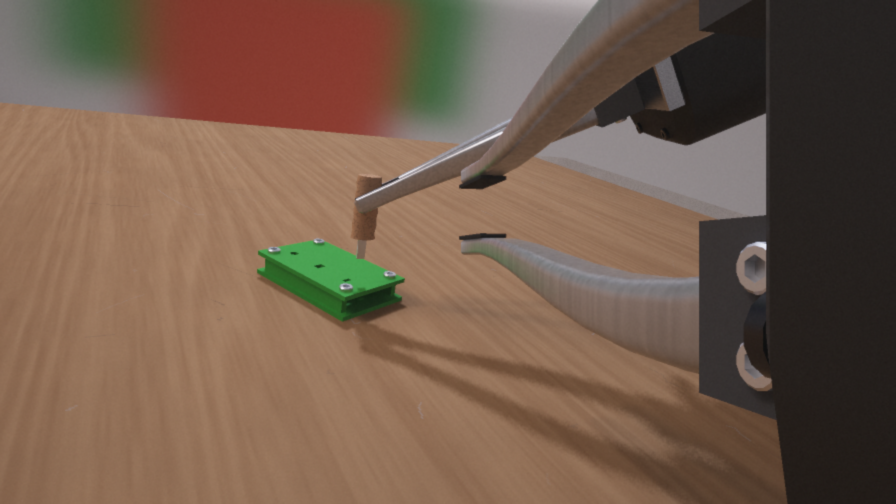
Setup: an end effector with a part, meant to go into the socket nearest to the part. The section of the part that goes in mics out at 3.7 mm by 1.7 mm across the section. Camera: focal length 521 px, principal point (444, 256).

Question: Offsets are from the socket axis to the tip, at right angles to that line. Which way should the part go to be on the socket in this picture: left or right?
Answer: left
